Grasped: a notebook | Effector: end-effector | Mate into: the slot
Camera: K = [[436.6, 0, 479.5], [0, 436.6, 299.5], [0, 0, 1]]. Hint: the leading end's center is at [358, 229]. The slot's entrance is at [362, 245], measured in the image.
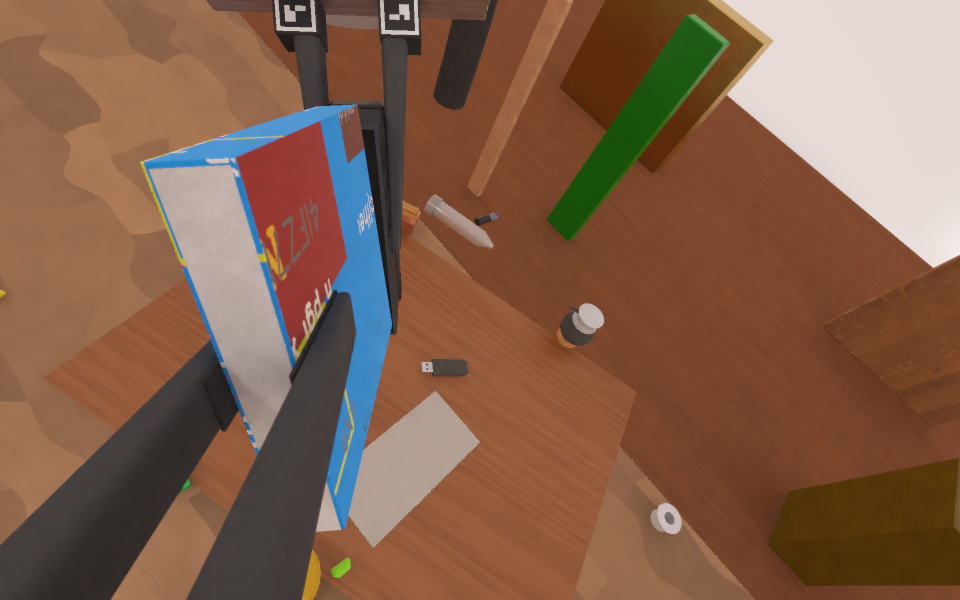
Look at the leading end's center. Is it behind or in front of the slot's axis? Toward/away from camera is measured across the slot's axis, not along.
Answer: in front

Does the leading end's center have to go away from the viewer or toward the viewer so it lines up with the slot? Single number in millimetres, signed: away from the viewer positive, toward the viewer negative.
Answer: 11.5

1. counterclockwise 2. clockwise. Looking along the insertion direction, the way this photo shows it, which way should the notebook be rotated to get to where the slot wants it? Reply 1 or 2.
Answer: 2

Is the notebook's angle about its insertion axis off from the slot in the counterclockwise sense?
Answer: Yes.
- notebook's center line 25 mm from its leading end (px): [345, 253]

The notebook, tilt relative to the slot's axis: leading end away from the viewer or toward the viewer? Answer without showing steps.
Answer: away

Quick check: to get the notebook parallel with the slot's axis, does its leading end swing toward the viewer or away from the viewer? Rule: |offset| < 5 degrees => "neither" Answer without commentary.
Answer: neither
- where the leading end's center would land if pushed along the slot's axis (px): [361, 220]

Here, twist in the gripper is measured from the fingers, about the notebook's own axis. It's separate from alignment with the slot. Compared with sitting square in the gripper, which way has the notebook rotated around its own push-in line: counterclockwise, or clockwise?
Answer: It has rotated counterclockwise, by 2 degrees.

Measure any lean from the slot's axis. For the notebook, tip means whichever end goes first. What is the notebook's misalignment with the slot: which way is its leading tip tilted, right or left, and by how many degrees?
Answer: Right, 6 degrees
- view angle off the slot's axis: 28 degrees
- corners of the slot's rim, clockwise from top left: [319, 129], [374, 129], [393, 332], [353, 334]
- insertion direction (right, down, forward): [-0.12, -0.56, 0.82]

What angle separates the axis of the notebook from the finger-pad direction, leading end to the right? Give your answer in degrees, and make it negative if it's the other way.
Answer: 0
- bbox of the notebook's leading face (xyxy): [316, 104, 392, 326]

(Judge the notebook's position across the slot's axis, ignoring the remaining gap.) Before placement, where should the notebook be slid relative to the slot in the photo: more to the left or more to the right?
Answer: It should be slid more to the right.

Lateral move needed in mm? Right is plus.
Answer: 2.7 mm
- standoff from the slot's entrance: 8.9 mm
